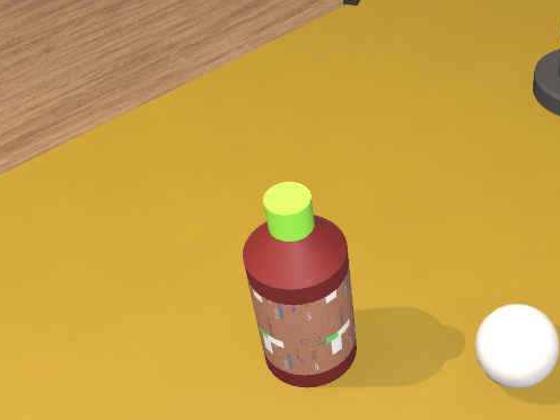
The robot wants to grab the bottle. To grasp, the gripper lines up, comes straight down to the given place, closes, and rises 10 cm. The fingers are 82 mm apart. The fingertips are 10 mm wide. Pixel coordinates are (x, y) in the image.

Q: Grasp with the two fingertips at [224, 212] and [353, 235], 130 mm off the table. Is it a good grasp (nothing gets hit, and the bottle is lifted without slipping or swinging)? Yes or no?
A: Yes
